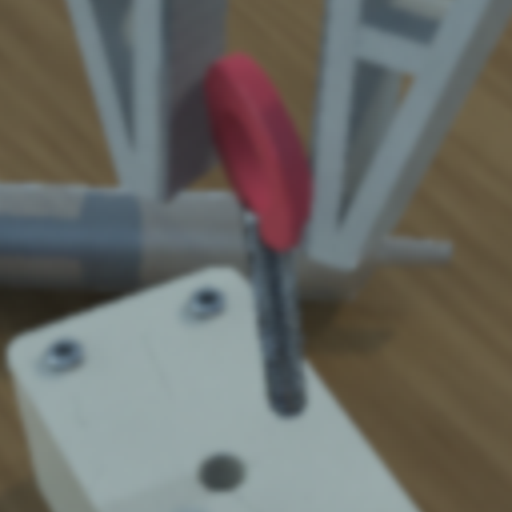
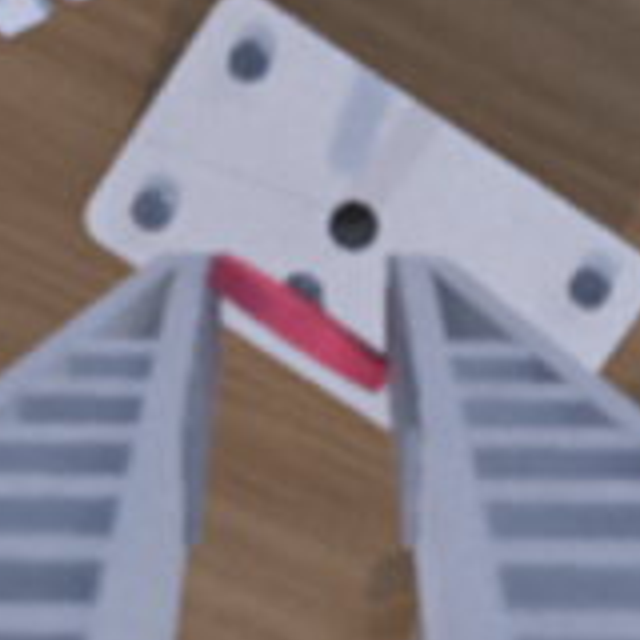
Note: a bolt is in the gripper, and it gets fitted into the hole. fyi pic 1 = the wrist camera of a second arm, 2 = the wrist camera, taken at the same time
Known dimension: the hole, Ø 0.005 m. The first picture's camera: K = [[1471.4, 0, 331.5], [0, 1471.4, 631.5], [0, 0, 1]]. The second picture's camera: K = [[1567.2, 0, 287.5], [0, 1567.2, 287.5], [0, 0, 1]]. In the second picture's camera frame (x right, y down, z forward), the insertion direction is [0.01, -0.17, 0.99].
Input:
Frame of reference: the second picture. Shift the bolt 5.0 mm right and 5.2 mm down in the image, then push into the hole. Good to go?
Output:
Not yet. That move goes the wrong way. Swing the bolt's tail end 6° down in the image, pivoting on its tip. Shift the bolt 5.0 mm right and 5.2 mm up in the image. Then guide it straight in.
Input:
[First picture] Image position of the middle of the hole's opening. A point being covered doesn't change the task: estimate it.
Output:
[221, 472]
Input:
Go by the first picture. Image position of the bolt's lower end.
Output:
[287, 404]
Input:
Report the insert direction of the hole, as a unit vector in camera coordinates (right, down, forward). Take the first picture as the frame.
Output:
[-0.01, 0.57, 0.82]
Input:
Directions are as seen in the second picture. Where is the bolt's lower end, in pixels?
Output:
[301, 292]
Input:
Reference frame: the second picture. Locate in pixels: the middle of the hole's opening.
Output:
[353, 226]
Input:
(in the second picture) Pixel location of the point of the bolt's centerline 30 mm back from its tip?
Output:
[300, 319]
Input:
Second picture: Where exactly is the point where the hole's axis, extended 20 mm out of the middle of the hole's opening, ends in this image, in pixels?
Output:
[360, 257]
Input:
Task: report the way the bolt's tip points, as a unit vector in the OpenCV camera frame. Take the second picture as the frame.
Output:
[0.01, -0.06, 1.00]
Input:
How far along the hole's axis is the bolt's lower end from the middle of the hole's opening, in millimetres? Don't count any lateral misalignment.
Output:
7.4 mm
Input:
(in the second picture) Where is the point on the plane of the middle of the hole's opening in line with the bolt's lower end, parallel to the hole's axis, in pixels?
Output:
[301, 279]
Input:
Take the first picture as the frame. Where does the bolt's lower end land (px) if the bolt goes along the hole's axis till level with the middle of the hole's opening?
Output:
[289, 455]
